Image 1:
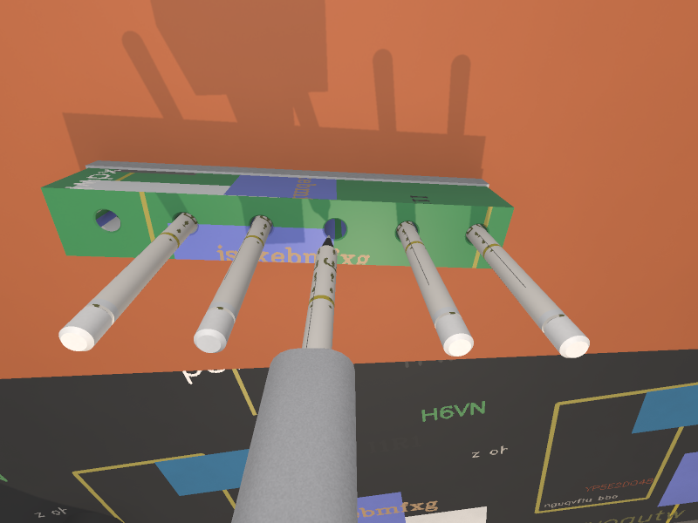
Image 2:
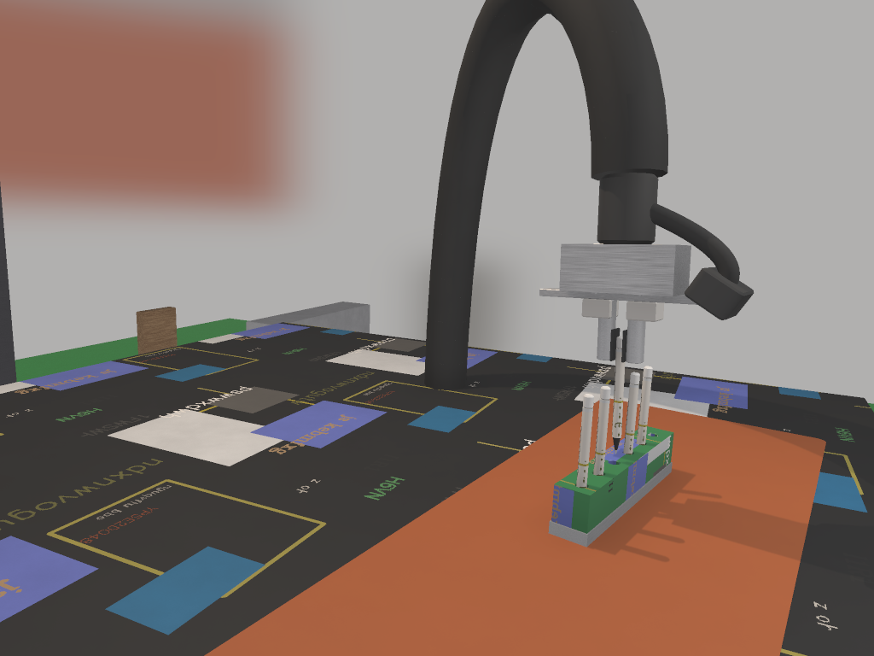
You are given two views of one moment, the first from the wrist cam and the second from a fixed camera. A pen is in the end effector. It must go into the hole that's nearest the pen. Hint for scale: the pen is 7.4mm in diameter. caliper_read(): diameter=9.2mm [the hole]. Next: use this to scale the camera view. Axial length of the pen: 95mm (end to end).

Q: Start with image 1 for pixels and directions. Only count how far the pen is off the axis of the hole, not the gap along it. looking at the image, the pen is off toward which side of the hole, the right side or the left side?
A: the left side
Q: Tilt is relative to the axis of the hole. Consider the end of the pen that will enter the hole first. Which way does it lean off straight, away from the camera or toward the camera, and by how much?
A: Toward the camera, 3°
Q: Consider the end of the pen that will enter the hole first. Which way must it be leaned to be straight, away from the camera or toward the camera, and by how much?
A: Away from the camera, 3°
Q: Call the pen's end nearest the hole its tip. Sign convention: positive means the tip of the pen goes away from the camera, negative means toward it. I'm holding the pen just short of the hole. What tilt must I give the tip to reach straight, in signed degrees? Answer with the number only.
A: 3
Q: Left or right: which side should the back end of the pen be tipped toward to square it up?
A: Right
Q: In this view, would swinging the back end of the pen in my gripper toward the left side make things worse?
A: Yes
